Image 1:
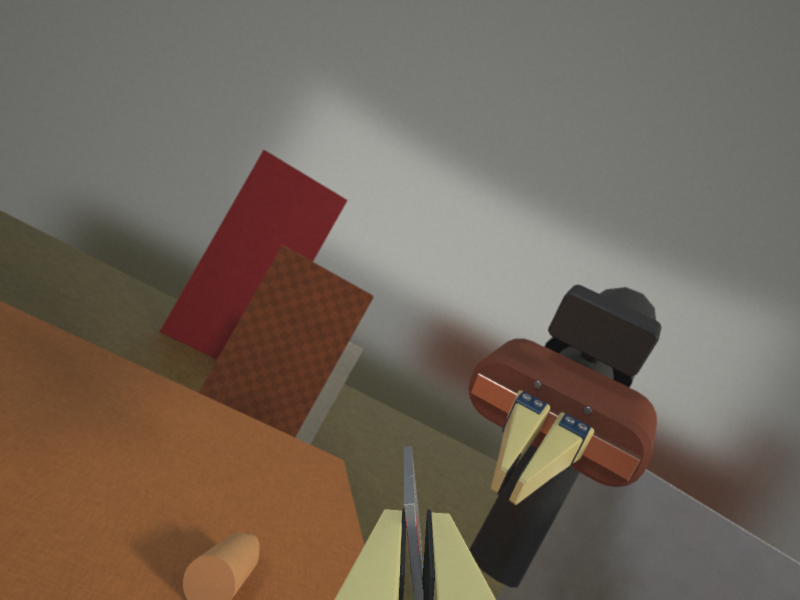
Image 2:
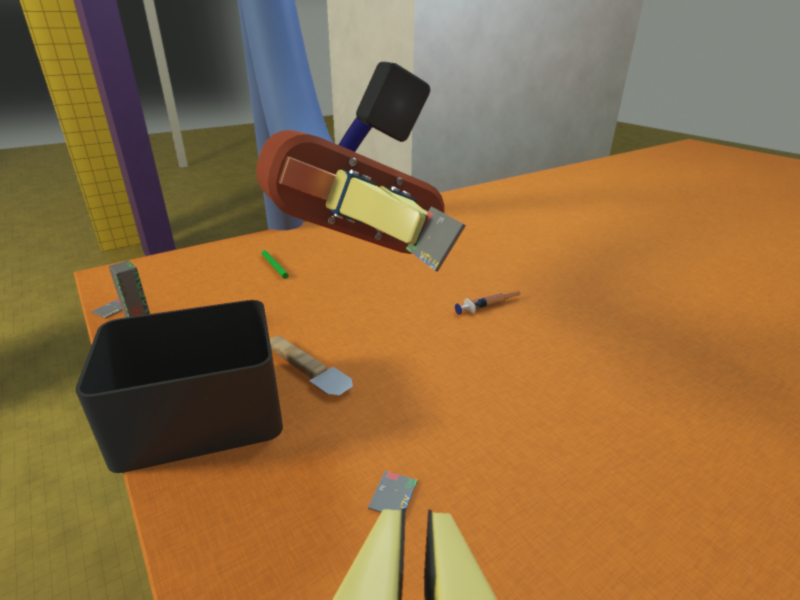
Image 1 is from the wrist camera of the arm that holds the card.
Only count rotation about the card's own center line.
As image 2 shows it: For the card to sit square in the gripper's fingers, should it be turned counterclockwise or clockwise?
counterclockwise
